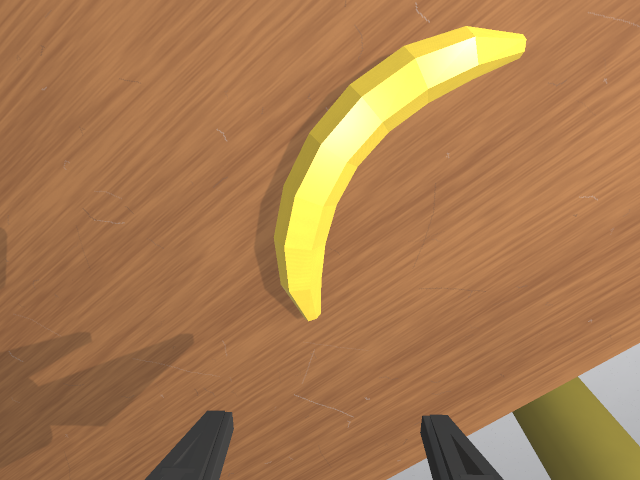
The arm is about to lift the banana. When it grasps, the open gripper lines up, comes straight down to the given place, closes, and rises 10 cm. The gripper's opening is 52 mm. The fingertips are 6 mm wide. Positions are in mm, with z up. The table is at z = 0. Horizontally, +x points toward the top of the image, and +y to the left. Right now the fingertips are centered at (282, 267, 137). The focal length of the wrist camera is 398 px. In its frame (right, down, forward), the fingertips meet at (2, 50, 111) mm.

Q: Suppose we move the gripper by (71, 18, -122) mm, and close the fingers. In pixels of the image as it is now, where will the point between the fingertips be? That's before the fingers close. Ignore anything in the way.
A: (294, 126)

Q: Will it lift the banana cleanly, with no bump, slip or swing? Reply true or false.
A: false

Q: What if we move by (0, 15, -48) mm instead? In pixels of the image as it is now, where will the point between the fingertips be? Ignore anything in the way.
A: (289, 326)

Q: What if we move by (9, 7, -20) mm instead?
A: (306, 350)

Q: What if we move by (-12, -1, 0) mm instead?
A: (330, 454)

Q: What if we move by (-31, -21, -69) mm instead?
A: (372, 360)
